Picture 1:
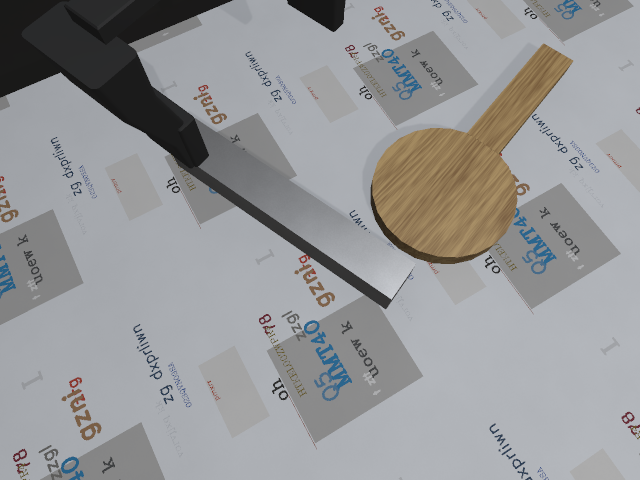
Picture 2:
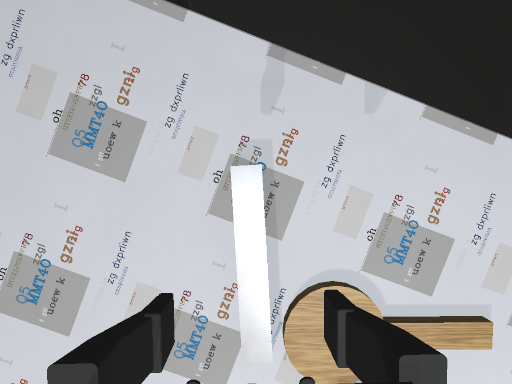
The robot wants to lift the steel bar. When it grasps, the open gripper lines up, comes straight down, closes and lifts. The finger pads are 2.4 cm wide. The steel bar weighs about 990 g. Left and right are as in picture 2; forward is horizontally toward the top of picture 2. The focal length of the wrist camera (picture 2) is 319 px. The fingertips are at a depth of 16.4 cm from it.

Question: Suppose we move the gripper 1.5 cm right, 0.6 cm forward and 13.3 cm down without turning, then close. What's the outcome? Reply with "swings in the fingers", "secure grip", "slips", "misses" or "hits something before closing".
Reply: secure grip
